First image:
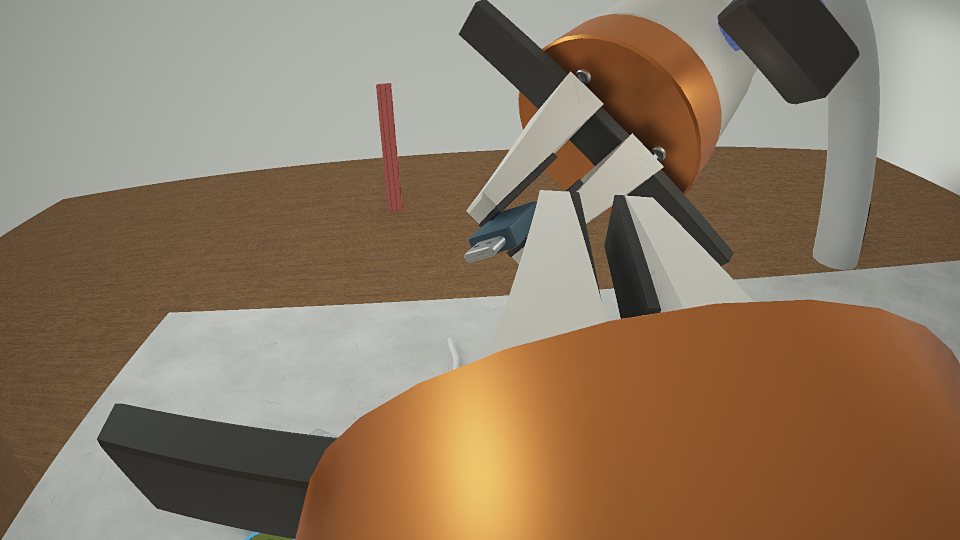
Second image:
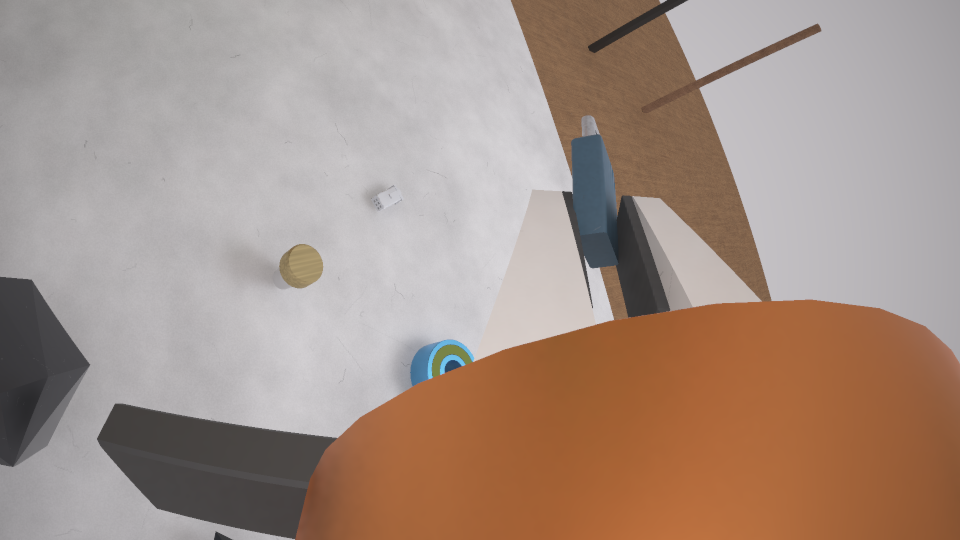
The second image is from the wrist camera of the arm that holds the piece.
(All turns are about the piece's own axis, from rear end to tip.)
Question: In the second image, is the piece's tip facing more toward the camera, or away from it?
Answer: Away

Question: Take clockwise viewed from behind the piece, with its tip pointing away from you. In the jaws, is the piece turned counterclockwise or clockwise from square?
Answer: Counterclockwise

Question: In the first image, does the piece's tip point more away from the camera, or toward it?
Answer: Toward

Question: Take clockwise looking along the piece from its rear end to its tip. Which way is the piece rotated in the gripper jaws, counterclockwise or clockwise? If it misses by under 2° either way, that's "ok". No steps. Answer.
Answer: Counterclockwise
